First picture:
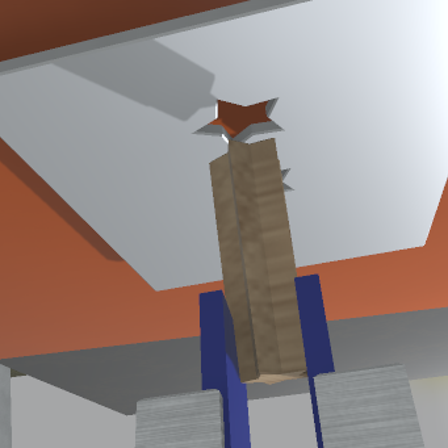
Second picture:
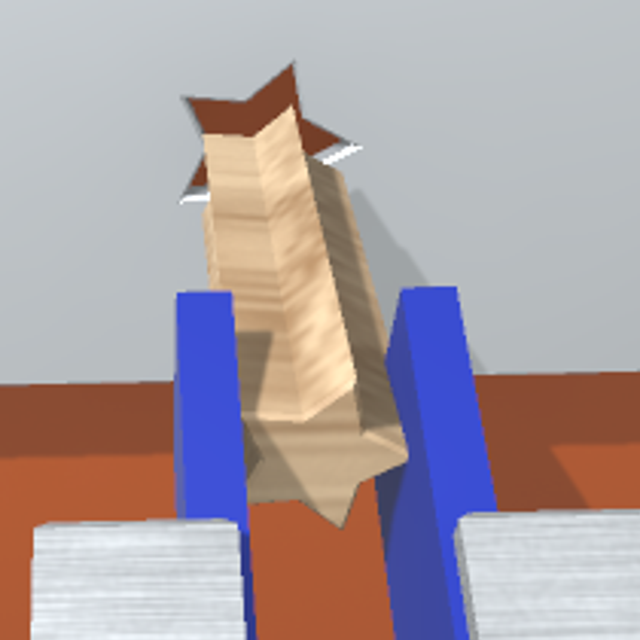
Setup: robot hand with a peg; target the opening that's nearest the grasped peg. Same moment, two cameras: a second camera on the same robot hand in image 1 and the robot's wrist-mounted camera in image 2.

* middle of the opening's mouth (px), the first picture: (240, 123)
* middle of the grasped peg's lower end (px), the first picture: (246, 153)
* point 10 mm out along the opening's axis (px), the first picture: (246, 163)
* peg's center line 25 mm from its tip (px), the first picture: (260, 259)
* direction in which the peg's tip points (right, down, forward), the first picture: [-0.11, -0.96, 0.27]
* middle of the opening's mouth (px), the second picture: (260, 148)
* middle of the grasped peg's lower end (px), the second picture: (264, 172)
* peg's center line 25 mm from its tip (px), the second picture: (287, 294)
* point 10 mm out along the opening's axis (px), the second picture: (268, 191)
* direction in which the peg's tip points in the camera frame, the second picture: [-0.03, -0.58, 0.82]
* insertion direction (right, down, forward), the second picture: [-0.03, -0.58, 0.82]
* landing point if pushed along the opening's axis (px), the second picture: (259, 141)
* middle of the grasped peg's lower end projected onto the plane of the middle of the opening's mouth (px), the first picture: (242, 125)
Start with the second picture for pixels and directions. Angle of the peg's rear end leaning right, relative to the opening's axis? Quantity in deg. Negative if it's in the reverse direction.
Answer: 0
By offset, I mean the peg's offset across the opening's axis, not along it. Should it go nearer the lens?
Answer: No
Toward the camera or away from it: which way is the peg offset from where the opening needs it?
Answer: Toward
